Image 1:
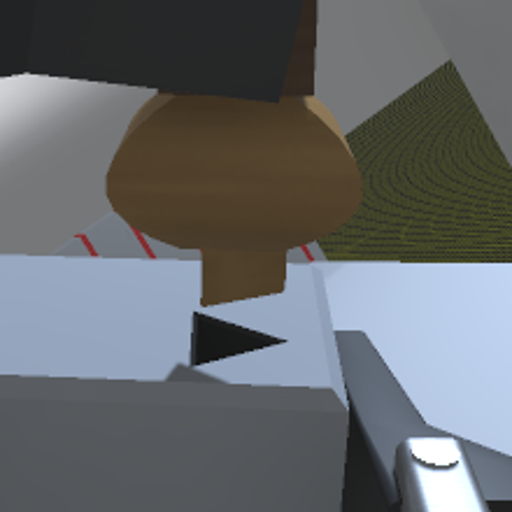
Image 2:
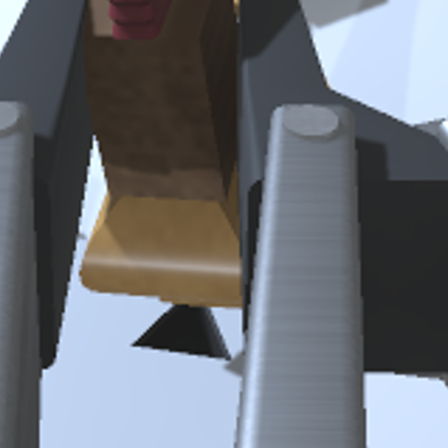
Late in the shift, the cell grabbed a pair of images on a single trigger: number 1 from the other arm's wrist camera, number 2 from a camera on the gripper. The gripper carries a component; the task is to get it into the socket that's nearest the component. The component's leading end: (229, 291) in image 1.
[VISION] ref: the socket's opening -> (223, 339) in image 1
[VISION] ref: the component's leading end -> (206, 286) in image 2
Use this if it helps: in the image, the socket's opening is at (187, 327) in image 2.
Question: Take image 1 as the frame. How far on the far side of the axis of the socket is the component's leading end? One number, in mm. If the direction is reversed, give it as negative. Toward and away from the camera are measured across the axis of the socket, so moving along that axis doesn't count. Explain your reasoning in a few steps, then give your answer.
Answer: Image 1: tip at (229, 291), socket at (223, 339)
Image 2: tip at (206, 286), socket at (187, 327)
Let g be the gap along the axis, d the offset away from image 1's camera, and s the offset to the right in image 1
s ≈ 0.5 mm
In image 1 it looks 5.2 mm out along the axis: 0.86 g + 0.5 d = 5.2
In image 2 it looks 2.6 mm across the axis (right is positive): -0.97 d + 0.26 s = 2.6
Solving: g = 7.5 mm, d = -2.5 mm
=> -2.5
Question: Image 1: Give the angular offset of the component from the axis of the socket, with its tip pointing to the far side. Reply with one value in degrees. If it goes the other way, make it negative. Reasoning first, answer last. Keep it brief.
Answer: If it were straight, the component would be seen about 62° from end-on
It's seen about 68° from end-on
Its rear end leans 68 - 62 = 6° to the far side, so its tip points to the near side
=> -6
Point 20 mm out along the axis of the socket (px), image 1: (228, 175)
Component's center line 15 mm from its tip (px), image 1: (233, 156)
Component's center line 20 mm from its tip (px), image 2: (184, 166)
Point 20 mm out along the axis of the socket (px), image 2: (181, 214)
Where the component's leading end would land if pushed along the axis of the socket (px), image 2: (208, 327)
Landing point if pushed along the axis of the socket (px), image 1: (227, 351)
